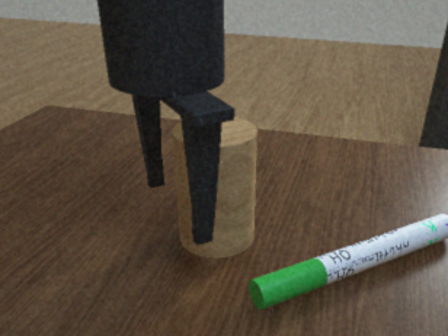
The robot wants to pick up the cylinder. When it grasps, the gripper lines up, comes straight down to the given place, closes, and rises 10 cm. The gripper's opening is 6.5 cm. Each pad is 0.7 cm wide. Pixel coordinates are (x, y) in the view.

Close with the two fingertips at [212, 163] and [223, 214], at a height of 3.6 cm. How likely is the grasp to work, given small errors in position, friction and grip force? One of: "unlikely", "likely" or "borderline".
likely
